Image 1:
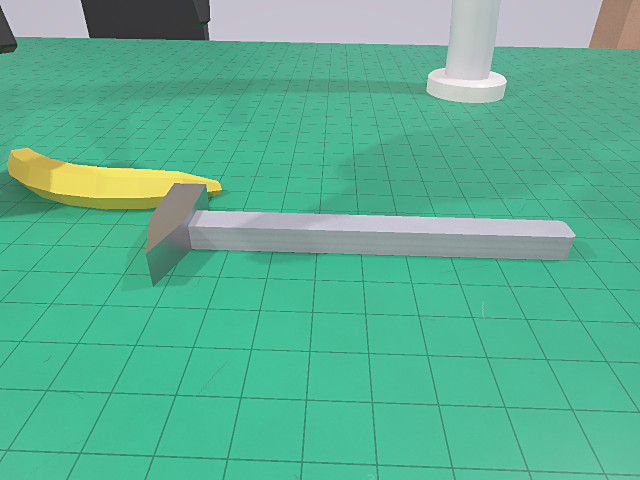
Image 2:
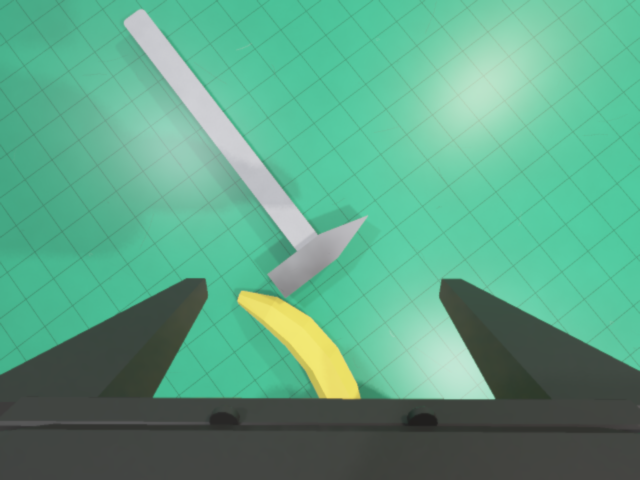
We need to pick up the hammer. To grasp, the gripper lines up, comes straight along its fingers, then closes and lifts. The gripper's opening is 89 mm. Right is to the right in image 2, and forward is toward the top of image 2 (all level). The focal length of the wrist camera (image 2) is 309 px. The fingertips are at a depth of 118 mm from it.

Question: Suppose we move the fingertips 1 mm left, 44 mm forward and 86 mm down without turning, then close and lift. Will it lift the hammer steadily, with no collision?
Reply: No

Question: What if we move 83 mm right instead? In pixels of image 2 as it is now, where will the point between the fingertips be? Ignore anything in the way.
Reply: (540, 287)

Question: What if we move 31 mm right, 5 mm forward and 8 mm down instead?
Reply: (400, 272)

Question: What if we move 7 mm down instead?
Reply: (323, 285)

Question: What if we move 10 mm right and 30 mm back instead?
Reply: (349, 368)

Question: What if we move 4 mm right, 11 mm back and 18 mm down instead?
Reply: (332, 308)

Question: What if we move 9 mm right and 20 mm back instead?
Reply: (346, 341)

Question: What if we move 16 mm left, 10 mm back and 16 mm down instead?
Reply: (287, 307)

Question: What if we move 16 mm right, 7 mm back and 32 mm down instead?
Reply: (355, 295)
